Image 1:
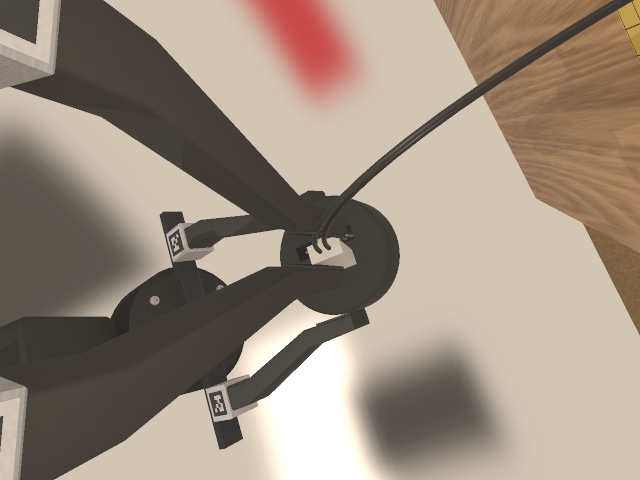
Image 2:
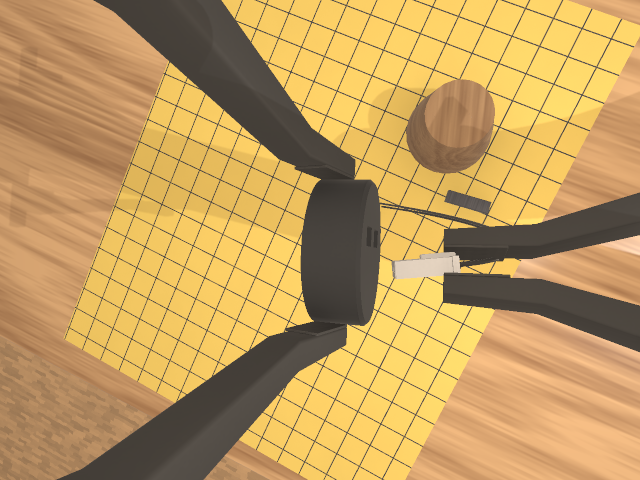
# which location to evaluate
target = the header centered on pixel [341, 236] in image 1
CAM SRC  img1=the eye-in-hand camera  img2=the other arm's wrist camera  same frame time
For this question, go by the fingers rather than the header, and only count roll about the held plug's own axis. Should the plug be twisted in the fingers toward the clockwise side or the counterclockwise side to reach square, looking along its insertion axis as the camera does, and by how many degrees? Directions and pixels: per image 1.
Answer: the clockwise side, 25 degrees

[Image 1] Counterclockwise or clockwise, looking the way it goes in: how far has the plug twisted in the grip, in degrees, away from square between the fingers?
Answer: counterclockwise, 25 degrees

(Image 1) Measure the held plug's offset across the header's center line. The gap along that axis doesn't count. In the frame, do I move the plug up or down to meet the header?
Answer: up

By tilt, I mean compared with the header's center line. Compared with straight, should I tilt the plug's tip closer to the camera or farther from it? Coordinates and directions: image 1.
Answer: Closer to the camera.

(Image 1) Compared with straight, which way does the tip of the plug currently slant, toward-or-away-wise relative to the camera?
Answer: Away from the camera

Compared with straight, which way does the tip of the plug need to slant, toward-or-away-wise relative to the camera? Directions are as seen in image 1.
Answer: Toward the camera

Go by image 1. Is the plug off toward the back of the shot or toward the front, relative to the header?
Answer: Toward the front

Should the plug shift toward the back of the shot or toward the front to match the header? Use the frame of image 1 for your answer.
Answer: Toward the back

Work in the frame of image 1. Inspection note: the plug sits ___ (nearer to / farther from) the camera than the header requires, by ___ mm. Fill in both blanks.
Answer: Nearer to, 3.7 mm

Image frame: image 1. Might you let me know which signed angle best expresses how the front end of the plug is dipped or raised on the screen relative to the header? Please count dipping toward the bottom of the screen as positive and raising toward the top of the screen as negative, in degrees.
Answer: +11°
